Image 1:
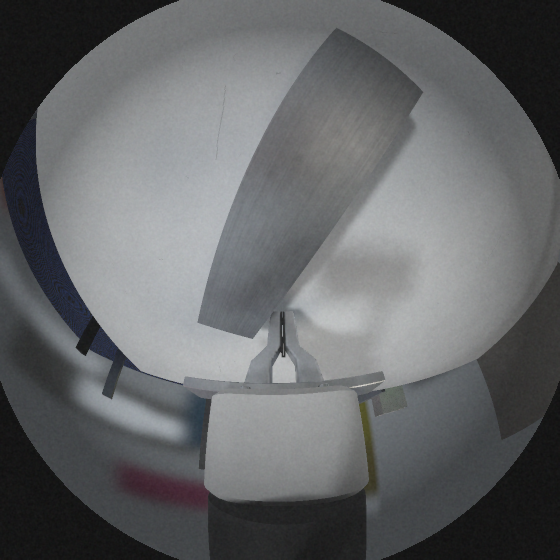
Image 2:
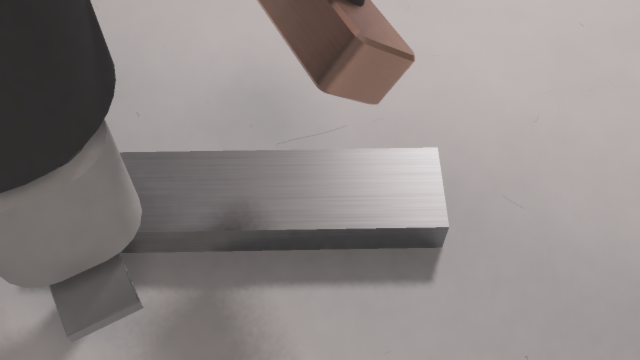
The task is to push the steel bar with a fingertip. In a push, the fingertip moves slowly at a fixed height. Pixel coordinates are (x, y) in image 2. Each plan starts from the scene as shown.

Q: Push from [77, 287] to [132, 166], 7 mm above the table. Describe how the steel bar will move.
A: It slides, and turns clockwise by about 25° (seen from above).

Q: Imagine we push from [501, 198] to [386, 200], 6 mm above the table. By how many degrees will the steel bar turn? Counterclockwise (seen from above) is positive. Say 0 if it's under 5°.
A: 0

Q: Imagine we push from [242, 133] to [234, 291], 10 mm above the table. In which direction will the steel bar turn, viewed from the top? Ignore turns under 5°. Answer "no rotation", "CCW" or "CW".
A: CCW

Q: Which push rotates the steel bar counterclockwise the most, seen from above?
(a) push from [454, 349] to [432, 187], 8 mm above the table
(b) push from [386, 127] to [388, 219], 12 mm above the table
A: (a)

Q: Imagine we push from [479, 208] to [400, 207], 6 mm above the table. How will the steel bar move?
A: It slides along with almost no turn.

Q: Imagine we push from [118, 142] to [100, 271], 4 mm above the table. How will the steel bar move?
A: It slides, and turns counterclockwise by about 30° (seen from above).

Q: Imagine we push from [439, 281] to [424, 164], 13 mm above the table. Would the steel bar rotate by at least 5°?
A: Yes

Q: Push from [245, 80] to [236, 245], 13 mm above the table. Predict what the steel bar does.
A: It slides, and turns counterclockwise by about 25° (seen from above).

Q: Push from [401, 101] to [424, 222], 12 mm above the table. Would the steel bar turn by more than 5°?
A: Yes

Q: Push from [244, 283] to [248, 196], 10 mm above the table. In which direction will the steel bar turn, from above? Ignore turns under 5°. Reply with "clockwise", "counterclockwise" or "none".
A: none

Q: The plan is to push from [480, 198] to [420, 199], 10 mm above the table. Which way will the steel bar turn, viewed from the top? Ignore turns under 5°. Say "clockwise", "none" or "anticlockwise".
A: none
